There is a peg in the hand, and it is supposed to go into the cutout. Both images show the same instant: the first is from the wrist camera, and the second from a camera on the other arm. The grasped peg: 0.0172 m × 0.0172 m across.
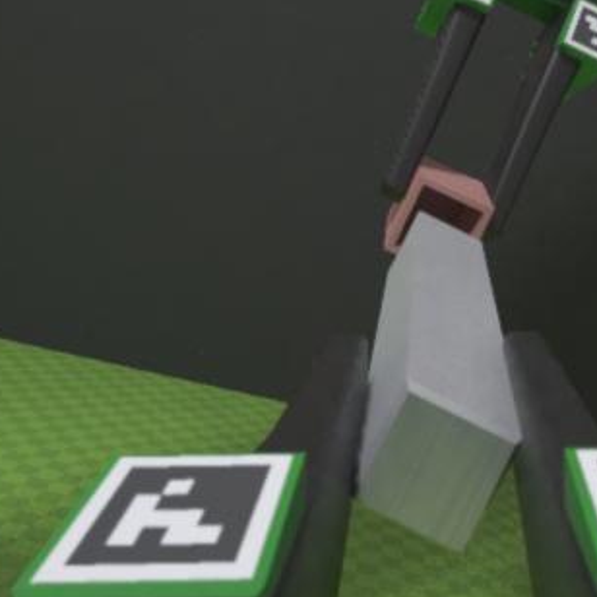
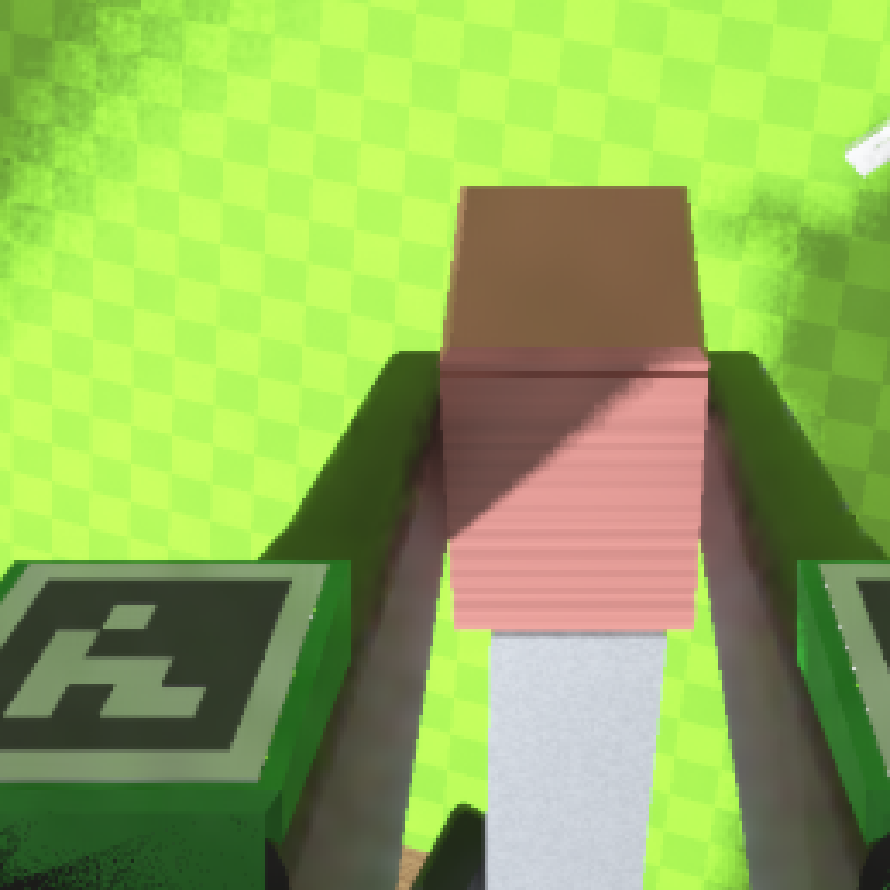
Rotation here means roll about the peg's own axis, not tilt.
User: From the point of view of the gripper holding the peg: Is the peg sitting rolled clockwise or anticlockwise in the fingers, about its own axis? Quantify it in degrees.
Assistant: 27° clockwise

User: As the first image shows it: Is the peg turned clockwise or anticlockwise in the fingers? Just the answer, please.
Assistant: clockwise

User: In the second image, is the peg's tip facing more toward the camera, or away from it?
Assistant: toward
